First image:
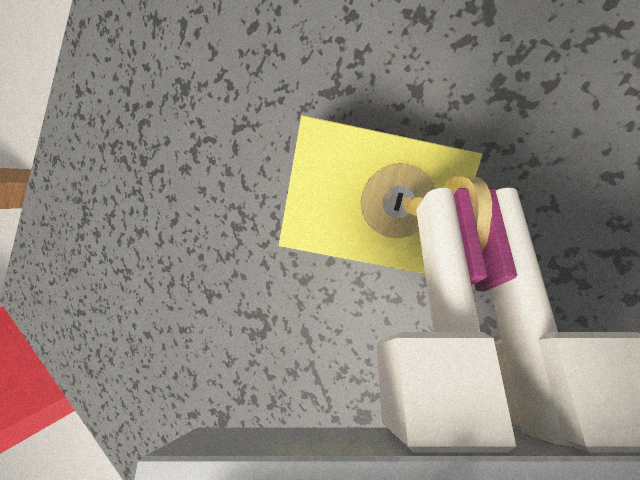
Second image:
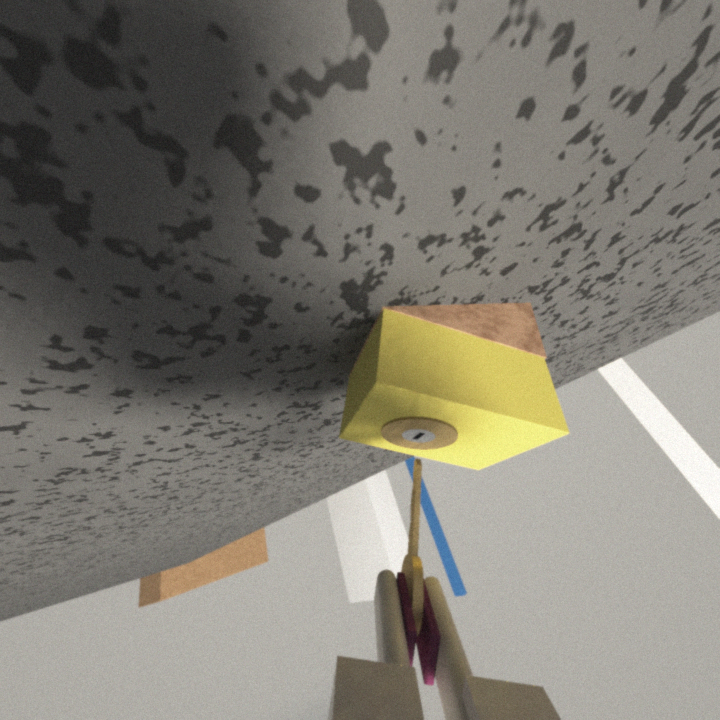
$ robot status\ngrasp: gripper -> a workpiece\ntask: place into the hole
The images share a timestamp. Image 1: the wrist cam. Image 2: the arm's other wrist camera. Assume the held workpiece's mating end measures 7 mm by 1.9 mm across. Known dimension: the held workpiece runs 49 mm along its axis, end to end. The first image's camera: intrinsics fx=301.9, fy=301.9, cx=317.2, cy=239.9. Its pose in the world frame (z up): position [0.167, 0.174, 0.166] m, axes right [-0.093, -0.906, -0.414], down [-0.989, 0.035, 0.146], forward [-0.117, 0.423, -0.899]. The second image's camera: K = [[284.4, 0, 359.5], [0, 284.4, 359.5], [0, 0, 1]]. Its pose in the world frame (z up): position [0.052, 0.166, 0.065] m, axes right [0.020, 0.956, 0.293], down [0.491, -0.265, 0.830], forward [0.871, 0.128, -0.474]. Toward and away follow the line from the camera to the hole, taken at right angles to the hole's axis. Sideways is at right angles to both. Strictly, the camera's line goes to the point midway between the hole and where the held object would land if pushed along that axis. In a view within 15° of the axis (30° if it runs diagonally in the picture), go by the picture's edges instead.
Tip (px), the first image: (405, 200)
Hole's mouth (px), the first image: (398, 201)
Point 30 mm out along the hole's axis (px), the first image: (424, 214)
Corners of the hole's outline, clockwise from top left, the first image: (398, 192), (403, 193), (398, 211), (393, 210)
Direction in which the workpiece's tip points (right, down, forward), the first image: [-0.05, -0.22, 0.97]
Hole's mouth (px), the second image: (418, 436)
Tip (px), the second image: (417, 459)
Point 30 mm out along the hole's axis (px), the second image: (418, 521)
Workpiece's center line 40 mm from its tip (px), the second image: (410, 592)
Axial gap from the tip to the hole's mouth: 8.9 mm
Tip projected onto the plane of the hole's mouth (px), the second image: (417, 437)
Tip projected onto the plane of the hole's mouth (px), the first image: (399, 198)
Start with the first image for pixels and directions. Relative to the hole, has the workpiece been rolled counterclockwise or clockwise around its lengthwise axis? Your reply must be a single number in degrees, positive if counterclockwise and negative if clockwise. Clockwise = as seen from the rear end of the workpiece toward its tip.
11
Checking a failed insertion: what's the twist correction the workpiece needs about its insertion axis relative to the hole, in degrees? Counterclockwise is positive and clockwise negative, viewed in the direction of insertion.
-11°
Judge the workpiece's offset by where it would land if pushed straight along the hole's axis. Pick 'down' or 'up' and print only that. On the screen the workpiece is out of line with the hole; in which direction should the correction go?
down
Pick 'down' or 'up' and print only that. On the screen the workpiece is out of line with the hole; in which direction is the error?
up
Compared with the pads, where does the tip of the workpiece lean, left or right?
Left
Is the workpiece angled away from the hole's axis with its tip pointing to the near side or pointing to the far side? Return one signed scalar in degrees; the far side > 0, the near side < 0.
-2
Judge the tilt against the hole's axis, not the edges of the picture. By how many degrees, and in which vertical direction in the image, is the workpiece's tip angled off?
2° down
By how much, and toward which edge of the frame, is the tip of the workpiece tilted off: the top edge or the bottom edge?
2° toward the bottom edge
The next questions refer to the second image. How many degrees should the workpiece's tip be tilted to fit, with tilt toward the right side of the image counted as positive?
-3°
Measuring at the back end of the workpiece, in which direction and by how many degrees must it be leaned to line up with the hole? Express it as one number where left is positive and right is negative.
-3°
